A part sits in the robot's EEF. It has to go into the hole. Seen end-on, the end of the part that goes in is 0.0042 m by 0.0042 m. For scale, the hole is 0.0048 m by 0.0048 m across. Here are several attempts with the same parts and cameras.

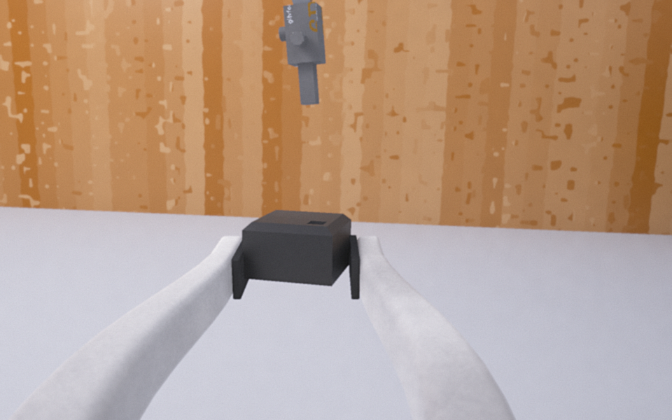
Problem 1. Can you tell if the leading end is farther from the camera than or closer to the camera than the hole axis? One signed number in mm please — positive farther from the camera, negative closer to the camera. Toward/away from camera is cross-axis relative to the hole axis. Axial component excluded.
-0.1

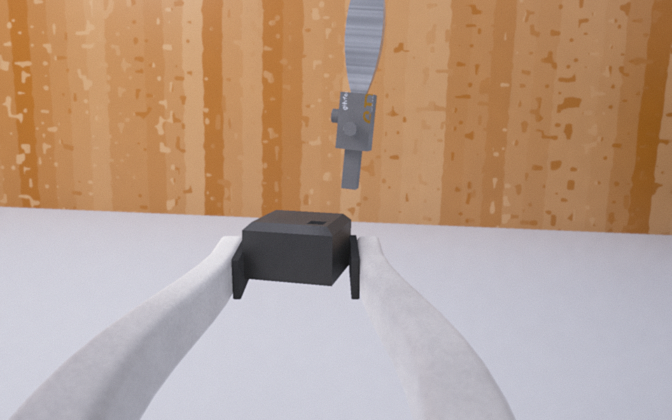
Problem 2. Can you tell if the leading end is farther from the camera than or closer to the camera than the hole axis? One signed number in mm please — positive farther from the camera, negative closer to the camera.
-1.9

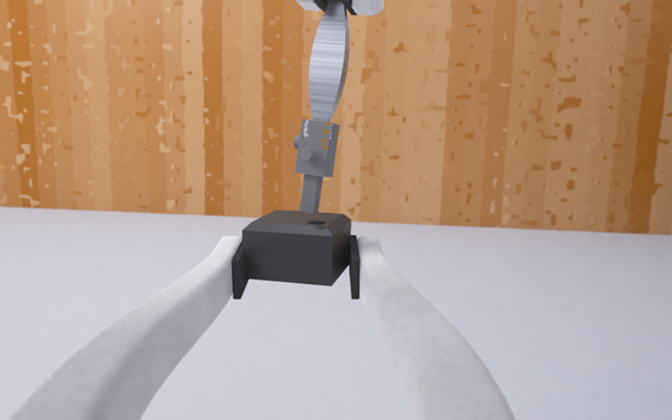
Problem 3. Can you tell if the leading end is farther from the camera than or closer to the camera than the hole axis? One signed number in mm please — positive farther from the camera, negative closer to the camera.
2.1

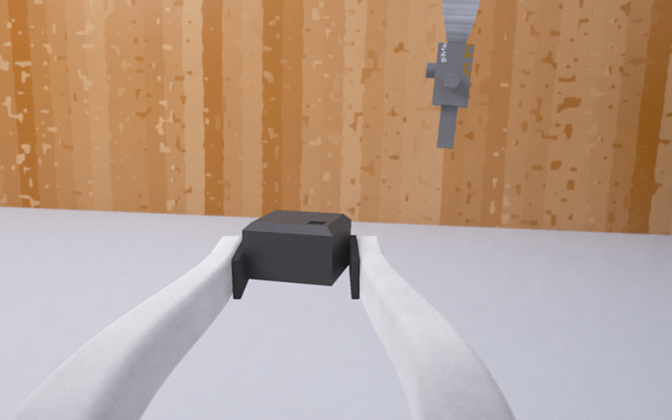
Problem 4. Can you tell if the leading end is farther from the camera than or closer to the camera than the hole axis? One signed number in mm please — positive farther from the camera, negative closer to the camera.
-7.8

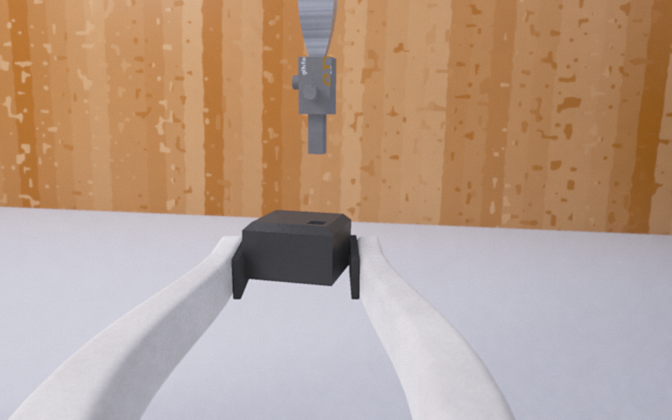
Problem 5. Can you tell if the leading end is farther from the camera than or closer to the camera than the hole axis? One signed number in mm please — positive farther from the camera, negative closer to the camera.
0.2

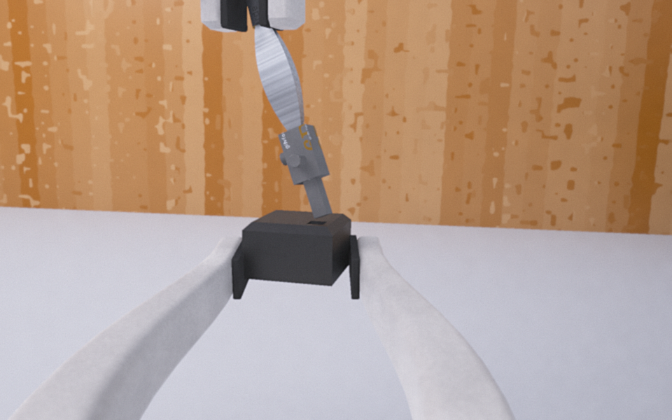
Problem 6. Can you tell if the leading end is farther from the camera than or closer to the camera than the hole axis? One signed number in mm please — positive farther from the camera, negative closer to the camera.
0.7

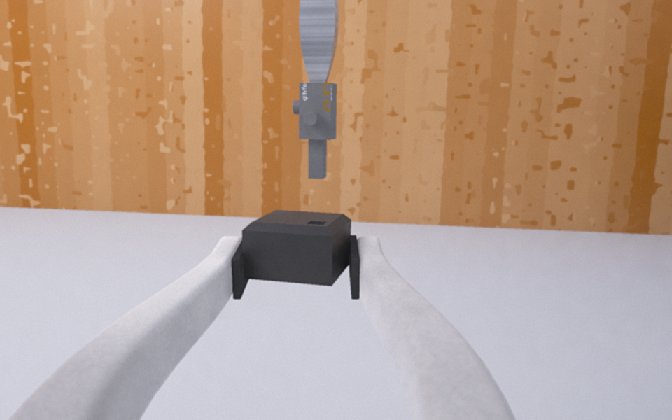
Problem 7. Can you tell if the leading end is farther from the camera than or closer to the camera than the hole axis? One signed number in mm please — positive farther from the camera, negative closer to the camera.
0.0
